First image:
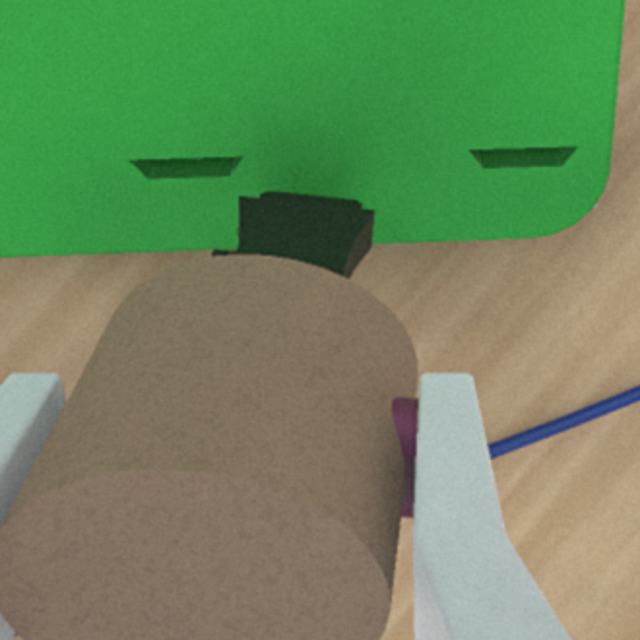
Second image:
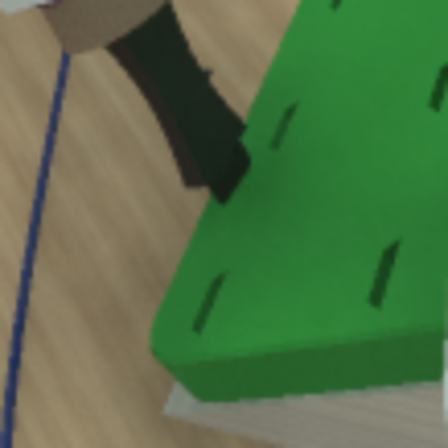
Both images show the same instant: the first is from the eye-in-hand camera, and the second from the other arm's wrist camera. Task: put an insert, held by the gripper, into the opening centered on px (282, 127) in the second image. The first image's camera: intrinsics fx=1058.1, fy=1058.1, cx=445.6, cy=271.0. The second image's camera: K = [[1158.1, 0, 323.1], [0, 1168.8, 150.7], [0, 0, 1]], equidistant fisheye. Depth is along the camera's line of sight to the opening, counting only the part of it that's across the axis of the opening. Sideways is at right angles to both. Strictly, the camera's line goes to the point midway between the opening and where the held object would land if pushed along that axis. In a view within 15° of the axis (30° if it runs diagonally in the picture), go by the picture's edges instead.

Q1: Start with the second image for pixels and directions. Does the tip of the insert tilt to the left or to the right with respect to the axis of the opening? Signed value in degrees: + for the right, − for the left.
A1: -7
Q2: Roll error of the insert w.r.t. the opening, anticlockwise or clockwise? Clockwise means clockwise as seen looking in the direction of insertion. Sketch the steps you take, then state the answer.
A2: Across its tip, its midline runs from [221, 205] to [247, 167]
Matched to the opening, that would run from [223, 205] to [244, 167]
So it's rolled about 6° clockwise
Answer: Clockwise
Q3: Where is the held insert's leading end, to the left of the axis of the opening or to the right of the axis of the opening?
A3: Left
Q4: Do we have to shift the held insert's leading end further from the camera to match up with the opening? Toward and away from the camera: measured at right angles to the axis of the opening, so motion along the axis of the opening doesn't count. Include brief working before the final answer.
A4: The second image: tip at [234, 186], opening at [282, 127]
The first image: tip at [312, 201], opening at [187, 168]
Let g be the gap along the axis, d the offset away from the second image's camera, and s the offset to the right in the second image
s ≈ -16.1 mm
In the second image it looks -3.8 mm out along the axis: 0.88 g + 0.48 d + 0.02 s = -3.8
In the first image it looks -0.8 mm out along the axis: 0.44 g + 0.8 d - 0.4 s = -0.8
Solving: g = 1.4 mm, d = -9.8 mm
Answer: Yes
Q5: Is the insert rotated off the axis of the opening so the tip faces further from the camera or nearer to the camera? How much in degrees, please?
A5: 0°
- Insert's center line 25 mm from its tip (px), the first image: [290, 272]
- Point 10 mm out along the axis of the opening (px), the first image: [178, 198]
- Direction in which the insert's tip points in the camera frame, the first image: [0.00, -0.43, 0.90]
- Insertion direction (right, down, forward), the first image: [-0.08, -0.51, 0.86]
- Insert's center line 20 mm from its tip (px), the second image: [191, 113]
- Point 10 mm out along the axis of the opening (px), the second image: [258, 95]
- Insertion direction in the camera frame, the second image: [0.51, 0.69, 0.52]
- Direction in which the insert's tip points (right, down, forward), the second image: [0.41, 0.76, 0.51]
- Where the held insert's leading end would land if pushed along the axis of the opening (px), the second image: [237, 190]
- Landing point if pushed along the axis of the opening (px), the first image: [312, 197]
